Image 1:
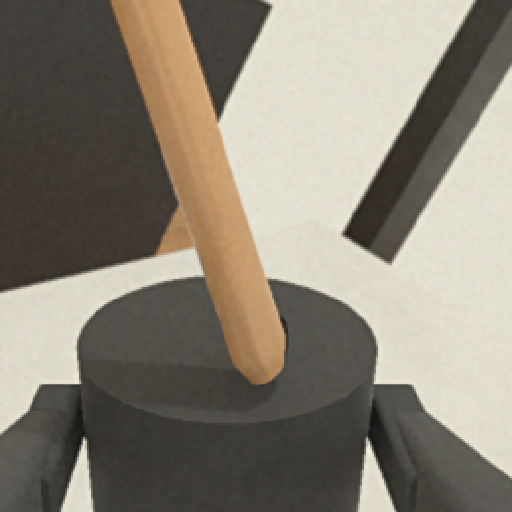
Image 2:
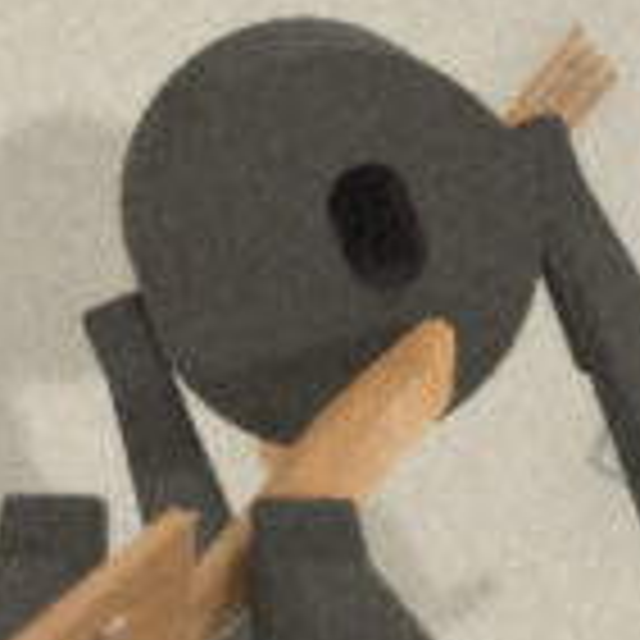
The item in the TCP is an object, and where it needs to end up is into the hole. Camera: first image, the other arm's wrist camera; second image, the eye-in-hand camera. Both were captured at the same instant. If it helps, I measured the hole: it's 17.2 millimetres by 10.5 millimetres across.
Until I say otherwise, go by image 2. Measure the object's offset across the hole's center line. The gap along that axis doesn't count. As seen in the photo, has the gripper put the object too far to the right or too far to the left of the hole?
It has put it too far to the right.
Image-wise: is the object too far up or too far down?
Too far down
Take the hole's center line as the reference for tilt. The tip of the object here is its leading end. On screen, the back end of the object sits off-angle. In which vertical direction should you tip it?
Down
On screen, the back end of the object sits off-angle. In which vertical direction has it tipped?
Up
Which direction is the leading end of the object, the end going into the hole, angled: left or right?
right
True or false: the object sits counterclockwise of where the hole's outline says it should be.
False.
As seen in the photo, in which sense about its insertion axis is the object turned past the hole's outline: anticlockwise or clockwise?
clockwise
